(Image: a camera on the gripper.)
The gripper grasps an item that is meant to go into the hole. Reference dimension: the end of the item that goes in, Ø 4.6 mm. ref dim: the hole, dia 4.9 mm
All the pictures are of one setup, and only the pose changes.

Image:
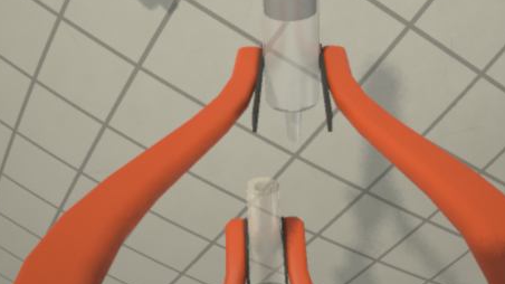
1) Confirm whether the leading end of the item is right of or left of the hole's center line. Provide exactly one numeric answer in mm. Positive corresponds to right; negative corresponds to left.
9.5
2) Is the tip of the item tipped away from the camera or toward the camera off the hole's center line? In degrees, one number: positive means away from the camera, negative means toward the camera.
6
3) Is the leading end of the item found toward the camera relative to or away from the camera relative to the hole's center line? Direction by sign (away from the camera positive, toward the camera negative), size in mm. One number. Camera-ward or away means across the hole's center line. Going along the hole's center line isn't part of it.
0.4
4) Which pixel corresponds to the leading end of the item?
[294, 137]
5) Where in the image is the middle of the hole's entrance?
[262, 186]

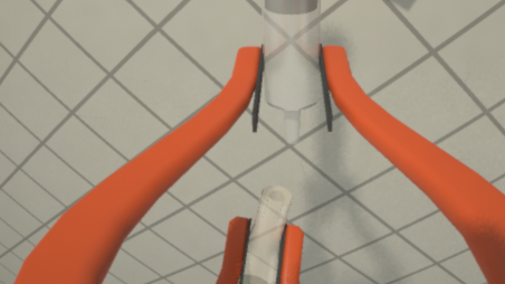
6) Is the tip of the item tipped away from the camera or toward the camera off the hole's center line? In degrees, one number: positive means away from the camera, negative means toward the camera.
-2
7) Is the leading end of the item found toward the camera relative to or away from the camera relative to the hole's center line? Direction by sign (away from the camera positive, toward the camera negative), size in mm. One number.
-1.9
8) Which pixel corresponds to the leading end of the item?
[292, 140]
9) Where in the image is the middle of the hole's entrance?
[276, 195]

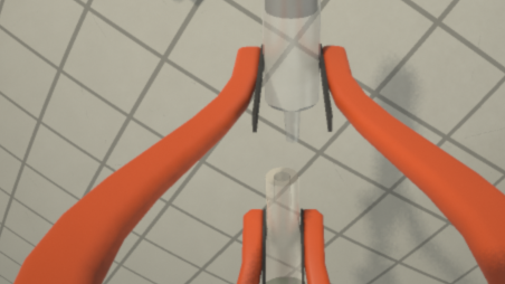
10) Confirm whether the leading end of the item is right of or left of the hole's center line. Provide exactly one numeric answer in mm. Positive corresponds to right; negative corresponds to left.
3.1
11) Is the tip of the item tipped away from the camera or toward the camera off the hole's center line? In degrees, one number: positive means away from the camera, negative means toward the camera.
4
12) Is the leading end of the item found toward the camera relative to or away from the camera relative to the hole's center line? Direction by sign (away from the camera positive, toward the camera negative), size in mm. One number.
-0.1
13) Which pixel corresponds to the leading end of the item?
[292, 138]
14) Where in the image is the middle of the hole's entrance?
[282, 176]

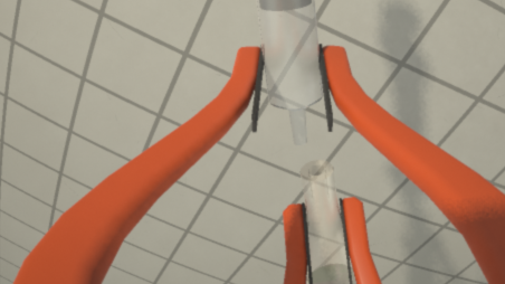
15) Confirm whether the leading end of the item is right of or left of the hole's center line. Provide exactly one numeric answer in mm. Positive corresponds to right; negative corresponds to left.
-3.3
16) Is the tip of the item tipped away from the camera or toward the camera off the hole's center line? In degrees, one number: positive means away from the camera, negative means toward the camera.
-6
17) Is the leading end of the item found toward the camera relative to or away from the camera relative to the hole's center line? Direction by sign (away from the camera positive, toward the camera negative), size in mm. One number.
-0.9
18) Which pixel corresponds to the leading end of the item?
[300, 142]
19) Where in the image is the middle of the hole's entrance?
[316, 170]
